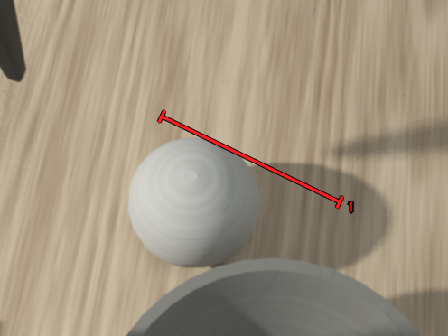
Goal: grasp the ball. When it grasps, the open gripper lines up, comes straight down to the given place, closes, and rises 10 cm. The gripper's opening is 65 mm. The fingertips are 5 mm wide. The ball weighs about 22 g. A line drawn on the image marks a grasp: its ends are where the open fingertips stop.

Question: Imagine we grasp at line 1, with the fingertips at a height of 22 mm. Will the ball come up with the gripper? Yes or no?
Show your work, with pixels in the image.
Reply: Open fingertips: (161, 116) and (339, 202)
Way in: clear.
The fingers overlap it by 7 mm from their tips.
They only catch its edge, so the first finger pushes it aside.
Answer: No
